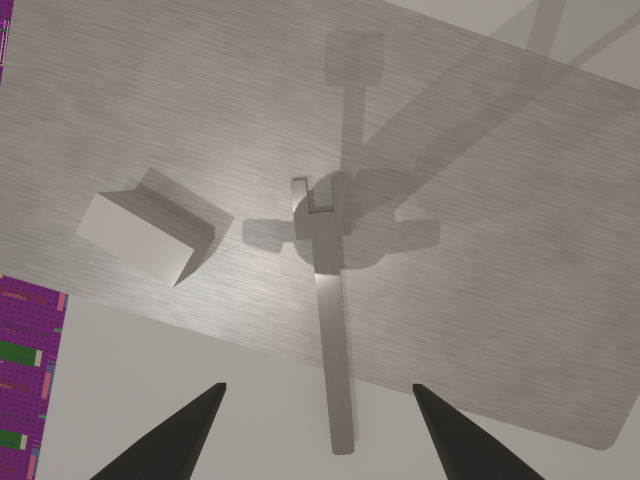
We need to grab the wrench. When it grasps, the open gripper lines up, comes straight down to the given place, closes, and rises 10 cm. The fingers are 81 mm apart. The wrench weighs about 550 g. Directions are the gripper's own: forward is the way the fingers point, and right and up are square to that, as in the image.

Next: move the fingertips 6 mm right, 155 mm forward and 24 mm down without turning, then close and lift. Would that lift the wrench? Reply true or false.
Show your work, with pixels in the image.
Open fingertips: (279, 311) and (373, 312)
Their height above the table: 5 mm
Way in: clear.
The fingers overlap it by 7 mm from their tips.
Width at the pads: 20 mm
Once gripped, the pads press on it about 5° from head-on.
Weight: about 550 g
Center of mass: (330, 310), 2 mm horizontally from the middle of where it's gripped
The pads can hold that.
Answer: true
